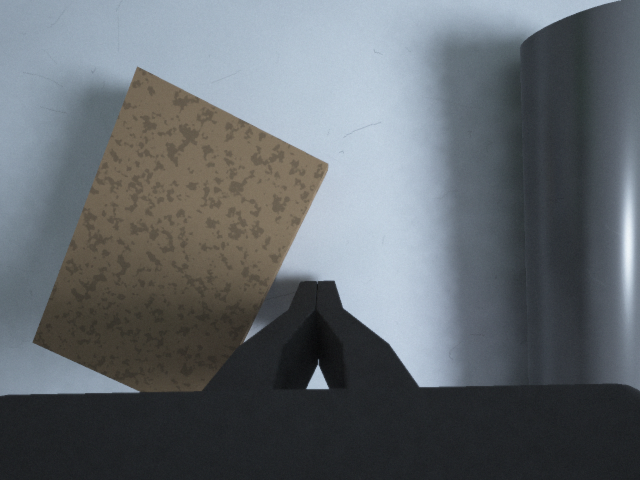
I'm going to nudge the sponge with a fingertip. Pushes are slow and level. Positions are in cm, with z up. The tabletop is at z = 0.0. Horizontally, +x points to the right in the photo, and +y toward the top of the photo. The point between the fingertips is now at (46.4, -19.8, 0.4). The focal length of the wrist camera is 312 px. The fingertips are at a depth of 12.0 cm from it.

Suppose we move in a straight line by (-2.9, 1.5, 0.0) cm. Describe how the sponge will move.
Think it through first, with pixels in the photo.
The push goes from (318, 306) to (242, 266).
In the photo, it goes mostly left.
The center of mass is at (190, 250). Projected to the push's height, it's at (200, 246).
The push's line passes through the center of mass.
Pushing left, through the center of mass, slides it with almost no turn.
Answer: It slides along with almost no turn.
